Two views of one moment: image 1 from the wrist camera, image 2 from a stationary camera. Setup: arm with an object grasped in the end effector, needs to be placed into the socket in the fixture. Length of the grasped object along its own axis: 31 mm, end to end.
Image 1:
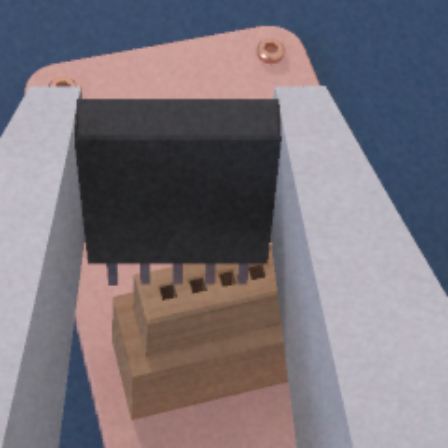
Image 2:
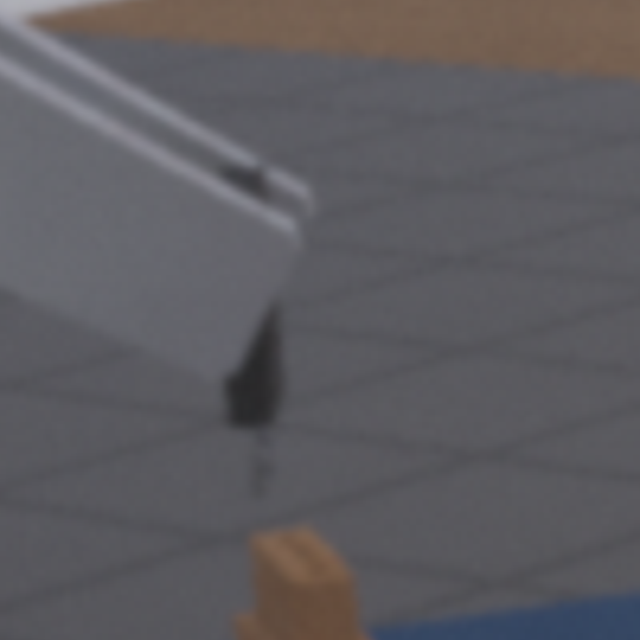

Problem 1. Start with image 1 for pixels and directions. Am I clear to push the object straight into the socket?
Not yet. Swing the object's rear end 2 degrees to the right, pivoting on its bottom. Twist it 15 degrees anticlockwise, as seen from its rear end. Move the object 5.5 mm to the right and 4.2 mm away from the viewer. Then guide it straight in.

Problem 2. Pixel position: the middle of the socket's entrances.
x=227, y=278

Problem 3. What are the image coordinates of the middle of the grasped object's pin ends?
x=177, y=280

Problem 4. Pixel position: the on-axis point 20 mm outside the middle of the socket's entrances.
x=241, y=183

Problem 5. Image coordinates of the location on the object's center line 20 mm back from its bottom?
x=178, y=183

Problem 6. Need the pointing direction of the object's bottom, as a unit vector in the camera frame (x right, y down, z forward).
[-0.02, 0.64, 0.77]

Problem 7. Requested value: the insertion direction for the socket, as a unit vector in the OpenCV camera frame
[-0.06, 0.64, 0.76]

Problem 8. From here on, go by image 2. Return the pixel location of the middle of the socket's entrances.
x=301, y=553

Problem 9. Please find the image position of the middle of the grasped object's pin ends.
x=264, y=485

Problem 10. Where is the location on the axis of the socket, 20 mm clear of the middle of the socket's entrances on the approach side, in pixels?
x=284, y=358

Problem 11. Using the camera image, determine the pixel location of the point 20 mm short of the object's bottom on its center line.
x=246, y=289

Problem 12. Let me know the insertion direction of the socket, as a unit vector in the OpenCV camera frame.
[0.06, 0.97, 0.23]

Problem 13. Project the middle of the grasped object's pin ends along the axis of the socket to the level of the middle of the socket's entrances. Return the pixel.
x=269, y=541

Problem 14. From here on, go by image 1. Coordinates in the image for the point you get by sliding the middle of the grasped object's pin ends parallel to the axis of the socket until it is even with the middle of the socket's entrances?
x=175, y=305
